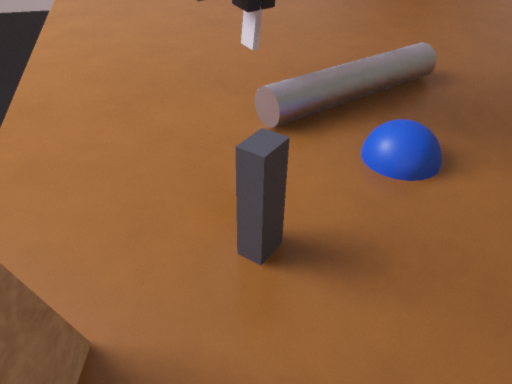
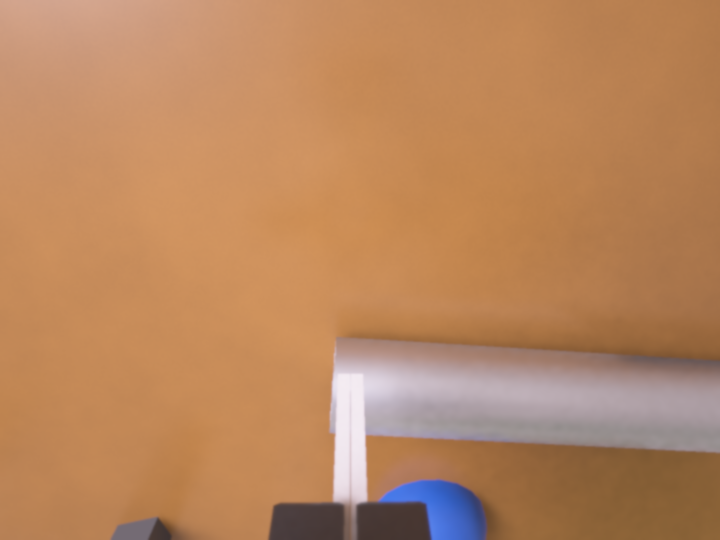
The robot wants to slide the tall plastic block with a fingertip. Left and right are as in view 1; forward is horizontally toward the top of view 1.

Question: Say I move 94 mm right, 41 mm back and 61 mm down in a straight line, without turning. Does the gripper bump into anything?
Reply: Yes
